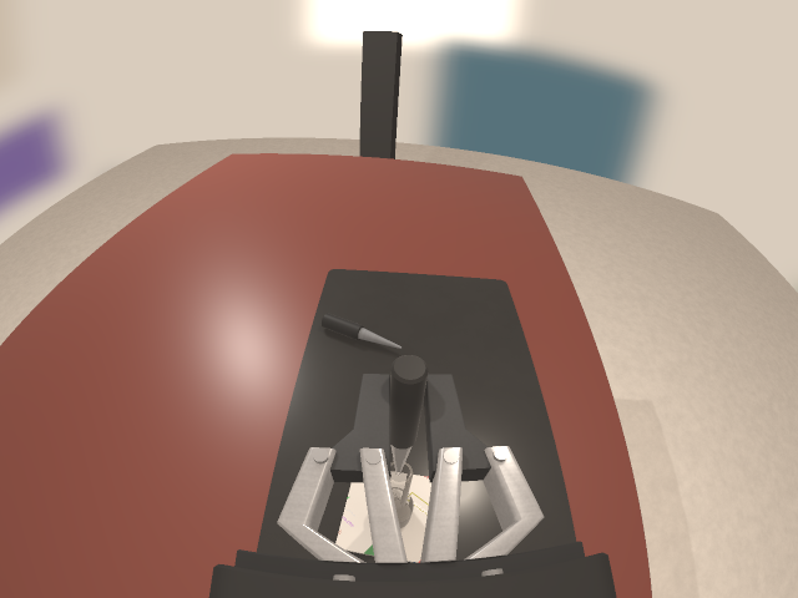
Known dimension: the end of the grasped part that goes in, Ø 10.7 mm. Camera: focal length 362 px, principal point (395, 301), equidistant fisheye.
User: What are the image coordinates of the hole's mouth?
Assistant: (399, 472)
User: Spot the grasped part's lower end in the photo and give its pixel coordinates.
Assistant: (398, 473)
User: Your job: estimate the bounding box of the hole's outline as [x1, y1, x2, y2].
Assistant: [388, 463, 410, 481]
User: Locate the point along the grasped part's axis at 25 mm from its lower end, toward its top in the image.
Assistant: (400, 454)
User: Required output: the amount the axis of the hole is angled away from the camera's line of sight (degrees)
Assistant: 24
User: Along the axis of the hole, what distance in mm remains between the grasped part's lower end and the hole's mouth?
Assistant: 7.7 mm
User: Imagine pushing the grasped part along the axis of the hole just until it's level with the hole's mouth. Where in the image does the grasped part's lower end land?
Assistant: (397, 479)
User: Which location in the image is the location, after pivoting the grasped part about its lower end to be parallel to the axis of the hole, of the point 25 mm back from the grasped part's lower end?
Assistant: (401, 453)
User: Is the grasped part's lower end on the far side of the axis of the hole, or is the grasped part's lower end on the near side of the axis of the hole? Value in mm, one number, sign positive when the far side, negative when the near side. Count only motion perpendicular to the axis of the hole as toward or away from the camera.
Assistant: -4.4
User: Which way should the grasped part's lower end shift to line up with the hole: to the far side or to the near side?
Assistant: Far side
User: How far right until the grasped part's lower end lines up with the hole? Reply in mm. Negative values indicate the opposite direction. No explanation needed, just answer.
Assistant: 0.6
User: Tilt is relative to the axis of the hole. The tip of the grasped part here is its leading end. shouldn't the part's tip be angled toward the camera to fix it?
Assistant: yes
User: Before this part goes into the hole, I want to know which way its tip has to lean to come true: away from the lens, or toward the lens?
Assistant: Toward the lens
